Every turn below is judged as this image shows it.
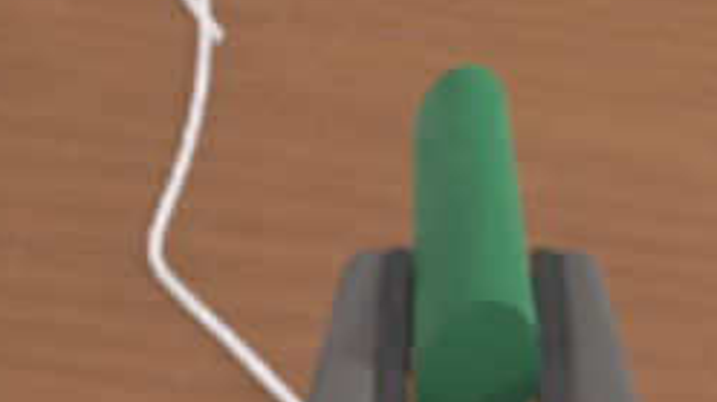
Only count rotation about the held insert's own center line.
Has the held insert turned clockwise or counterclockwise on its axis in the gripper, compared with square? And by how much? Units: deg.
15° clockwise
